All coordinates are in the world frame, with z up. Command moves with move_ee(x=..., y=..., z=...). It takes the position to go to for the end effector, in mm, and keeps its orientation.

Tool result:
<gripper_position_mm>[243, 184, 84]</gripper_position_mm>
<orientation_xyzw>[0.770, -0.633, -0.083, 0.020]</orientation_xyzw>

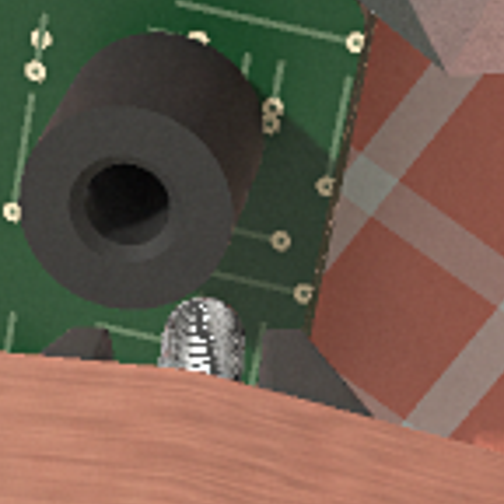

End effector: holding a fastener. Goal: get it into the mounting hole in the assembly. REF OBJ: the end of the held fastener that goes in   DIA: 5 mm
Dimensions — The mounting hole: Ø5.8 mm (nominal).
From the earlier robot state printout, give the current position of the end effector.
[243, 184, 84]

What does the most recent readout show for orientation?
[0.770, -0.633, -0.083, 0.020]

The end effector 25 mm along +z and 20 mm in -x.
move_ee(x=223, y=184, z=109)
